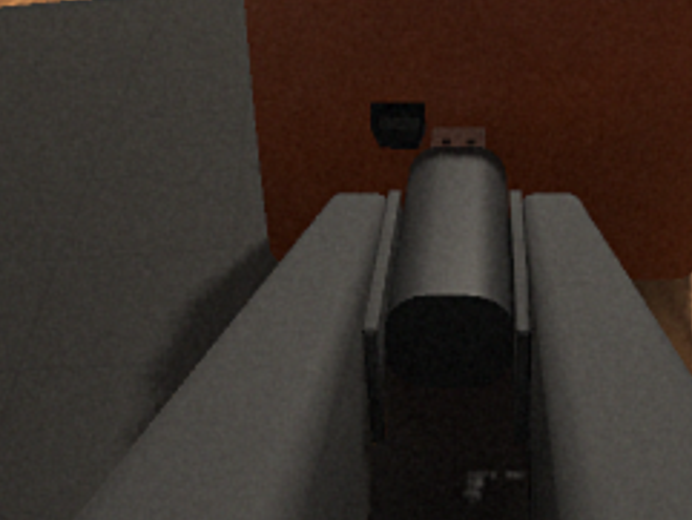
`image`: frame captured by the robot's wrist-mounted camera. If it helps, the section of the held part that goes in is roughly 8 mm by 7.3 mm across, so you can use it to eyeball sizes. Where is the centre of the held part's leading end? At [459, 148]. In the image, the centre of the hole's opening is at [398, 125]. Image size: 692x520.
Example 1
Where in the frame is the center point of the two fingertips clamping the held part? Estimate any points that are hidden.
[455, 242]
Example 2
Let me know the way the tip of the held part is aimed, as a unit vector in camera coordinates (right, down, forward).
[0.00, -0.38, 0.92]
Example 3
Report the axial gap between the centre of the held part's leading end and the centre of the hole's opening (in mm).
3 mm
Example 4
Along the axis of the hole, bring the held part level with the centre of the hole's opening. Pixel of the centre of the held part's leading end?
[460, 140]
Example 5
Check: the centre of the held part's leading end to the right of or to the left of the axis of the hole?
right
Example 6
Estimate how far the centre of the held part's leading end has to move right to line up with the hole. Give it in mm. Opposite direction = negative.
-10
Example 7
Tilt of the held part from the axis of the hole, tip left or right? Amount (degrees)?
left, 2°
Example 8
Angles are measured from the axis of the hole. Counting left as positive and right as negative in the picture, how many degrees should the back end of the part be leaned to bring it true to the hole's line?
2°
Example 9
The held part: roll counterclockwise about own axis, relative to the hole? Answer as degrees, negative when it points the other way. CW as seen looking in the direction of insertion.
0
